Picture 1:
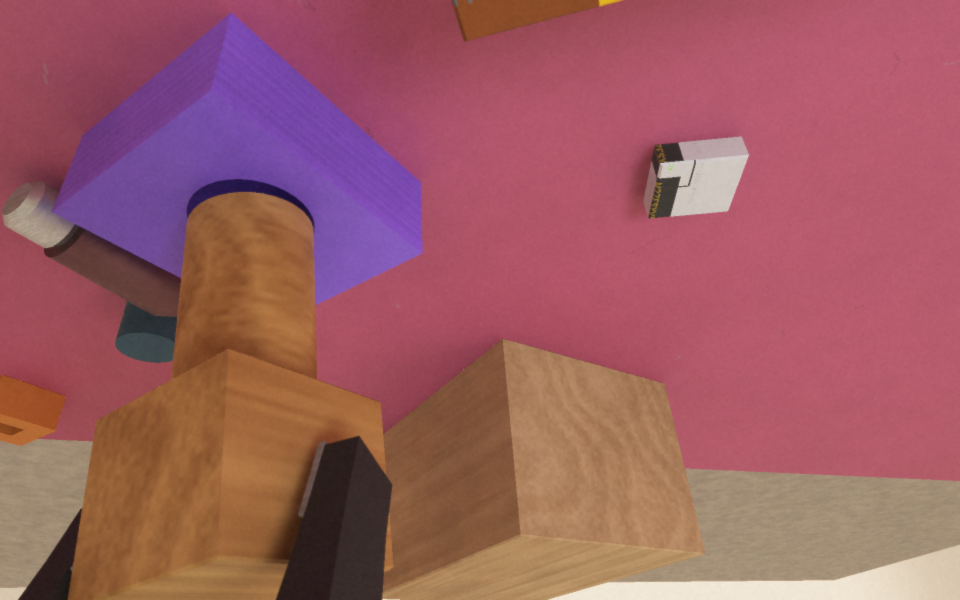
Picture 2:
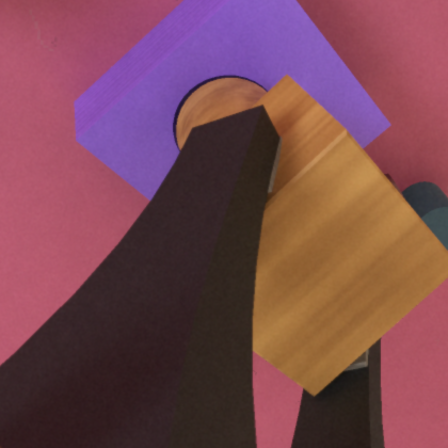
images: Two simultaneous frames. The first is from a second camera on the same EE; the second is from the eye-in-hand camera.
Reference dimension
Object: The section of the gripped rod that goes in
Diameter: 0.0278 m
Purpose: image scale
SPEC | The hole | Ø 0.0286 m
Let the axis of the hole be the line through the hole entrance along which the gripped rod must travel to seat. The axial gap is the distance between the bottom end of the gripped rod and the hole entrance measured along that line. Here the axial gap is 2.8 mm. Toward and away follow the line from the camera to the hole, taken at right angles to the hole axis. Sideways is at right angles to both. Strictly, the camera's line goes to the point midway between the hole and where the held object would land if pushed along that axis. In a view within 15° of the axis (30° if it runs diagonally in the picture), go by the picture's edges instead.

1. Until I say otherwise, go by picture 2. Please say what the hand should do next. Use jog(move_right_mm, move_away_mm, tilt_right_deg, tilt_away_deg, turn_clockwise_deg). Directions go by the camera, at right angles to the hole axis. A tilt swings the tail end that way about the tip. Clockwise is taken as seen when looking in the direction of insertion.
jog(-0.2, 0.3, -4, 4, 0)
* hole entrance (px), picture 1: (252, 222)
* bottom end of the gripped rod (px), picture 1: (252, 231)
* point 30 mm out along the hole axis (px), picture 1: (233, 332)
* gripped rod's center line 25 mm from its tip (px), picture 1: (248, 325)
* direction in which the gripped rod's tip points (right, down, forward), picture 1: [-0.15, -0.85, 0.51]
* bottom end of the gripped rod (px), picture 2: (230, 131)
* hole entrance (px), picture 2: (228, 128)
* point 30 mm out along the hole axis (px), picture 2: (252, 182)
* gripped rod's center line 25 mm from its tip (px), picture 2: (254, 167)
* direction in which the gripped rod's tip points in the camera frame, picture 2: [-0.37, -0.51, 0.78]
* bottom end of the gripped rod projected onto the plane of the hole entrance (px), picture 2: (228, 127)
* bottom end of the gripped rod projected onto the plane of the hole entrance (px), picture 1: (253, 222)
